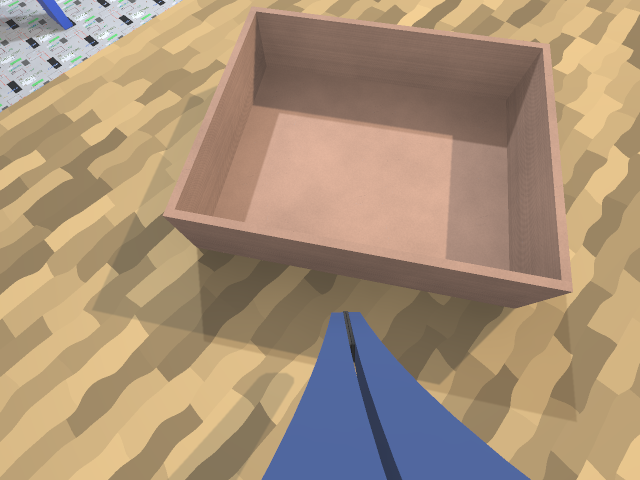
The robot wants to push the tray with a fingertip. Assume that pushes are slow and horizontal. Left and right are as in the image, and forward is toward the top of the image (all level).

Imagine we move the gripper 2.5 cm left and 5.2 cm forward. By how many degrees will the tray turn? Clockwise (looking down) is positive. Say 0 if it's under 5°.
12
